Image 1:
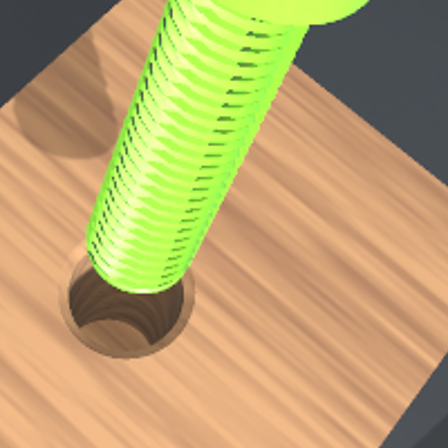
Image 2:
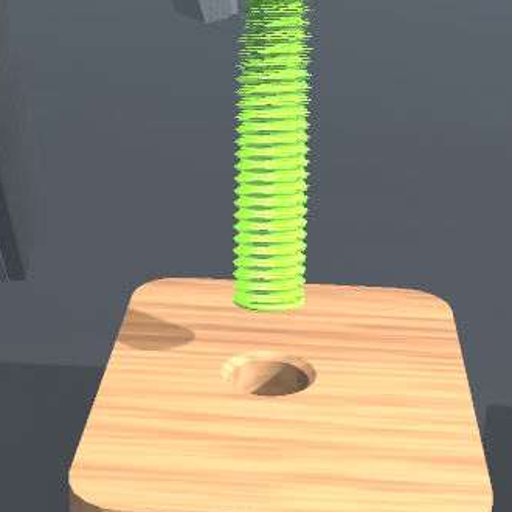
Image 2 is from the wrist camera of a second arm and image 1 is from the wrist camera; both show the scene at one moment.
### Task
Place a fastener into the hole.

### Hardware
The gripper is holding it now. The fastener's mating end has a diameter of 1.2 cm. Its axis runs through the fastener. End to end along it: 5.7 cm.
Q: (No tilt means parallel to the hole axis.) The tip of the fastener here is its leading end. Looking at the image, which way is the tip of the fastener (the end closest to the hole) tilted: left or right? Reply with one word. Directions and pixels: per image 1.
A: left
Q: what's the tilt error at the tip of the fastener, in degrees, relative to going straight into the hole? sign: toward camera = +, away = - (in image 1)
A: +11°
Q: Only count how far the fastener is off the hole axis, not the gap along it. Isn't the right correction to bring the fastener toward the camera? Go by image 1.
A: Yes
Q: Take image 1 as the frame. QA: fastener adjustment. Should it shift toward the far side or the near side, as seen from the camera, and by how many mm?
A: Near side, 1 mm
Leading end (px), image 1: (138, 246)
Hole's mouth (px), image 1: (127, 290)
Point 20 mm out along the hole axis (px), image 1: (143, 229)
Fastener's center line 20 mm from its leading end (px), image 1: (182, 143)
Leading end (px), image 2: (268, 303)
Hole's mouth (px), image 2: (268, 372)
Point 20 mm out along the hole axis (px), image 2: (273, 262)
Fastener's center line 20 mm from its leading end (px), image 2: (271, 180)
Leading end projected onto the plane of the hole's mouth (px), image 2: (266, 370)
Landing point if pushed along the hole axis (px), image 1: (128, 282)
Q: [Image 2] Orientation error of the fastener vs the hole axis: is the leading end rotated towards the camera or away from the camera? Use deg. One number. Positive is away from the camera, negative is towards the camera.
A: -12
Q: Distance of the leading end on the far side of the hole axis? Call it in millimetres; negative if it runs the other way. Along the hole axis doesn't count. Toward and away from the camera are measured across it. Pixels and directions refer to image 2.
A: 1
